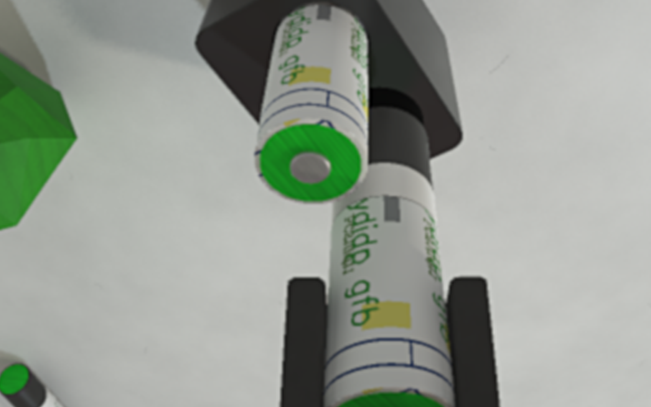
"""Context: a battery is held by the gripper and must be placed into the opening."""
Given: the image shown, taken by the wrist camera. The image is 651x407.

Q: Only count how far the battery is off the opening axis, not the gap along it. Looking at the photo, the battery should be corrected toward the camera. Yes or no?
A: No
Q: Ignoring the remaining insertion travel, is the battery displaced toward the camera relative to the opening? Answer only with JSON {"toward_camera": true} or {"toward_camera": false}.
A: {"toward_camera": true}
